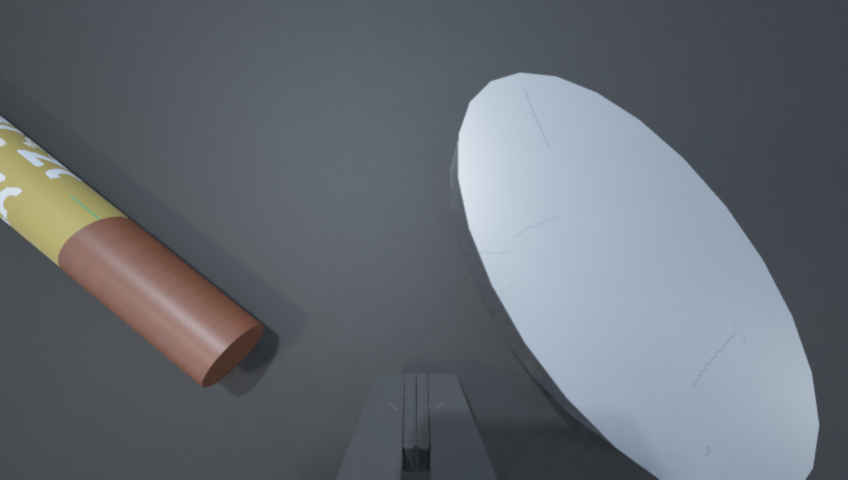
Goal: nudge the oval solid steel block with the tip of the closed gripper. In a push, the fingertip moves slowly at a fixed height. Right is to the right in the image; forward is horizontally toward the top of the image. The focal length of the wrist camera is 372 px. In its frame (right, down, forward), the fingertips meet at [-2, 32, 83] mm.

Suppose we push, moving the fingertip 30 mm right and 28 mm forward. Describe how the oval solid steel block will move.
It slides, and turns clockwise by about 20° (seen from above).
